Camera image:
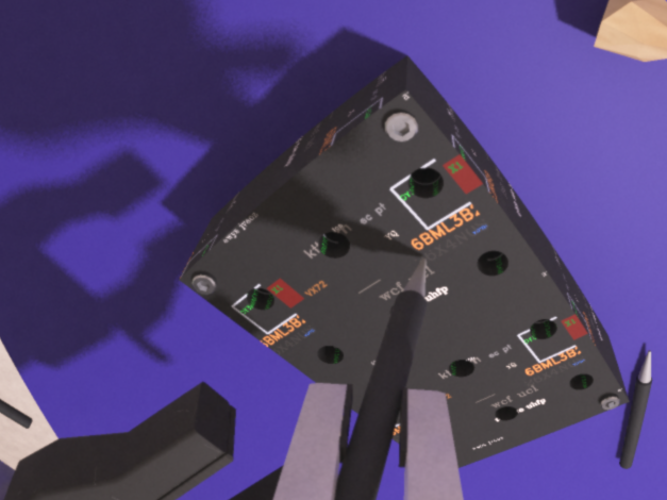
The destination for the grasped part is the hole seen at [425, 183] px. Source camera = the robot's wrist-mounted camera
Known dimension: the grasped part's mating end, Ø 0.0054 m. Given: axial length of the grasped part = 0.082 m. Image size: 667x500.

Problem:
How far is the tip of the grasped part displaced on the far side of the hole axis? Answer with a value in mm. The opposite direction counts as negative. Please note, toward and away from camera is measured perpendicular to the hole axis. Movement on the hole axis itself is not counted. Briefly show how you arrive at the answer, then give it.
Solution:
Tip at [423, 260], hole at [425, 183]
Gap along the axis ≈ 1.4 mm
Pushed straight in, it lands at [423, 256]
Its miss has a component of 73.5 px further from the camera
Scale that way ≈ 3.7 px/mm
Offset = 73.5 / 3.7 = 19.9 mm
So: +19.9

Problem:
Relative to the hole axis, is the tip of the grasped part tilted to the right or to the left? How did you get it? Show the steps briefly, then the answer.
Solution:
Tip at [423, 260]
50 mm back along its center line: [374, 426]
If it were straight, that would be at [424, 435]
The difference has a component of 49.4 px to the left
At about 5.88 px/mm, that's 49.4 / 5.88 = 8.4 mm
Its back end leans asin(8.4 / 50) = 10° that way, so its tip points to the right
So: right

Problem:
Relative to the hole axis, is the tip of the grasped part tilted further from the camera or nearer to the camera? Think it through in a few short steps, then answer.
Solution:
If it were straight, the grasped part would be seen about 36° from end-on
It's seen about 35° from end-on
Its back end leans 36 - 35 = 1° nearer to the camera, so its tip points further from the camera
So: further
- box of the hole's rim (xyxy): [407, 167, 443, 198]
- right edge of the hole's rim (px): [443, 182]
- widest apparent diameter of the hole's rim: 36 px
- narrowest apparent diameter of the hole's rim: 31 px
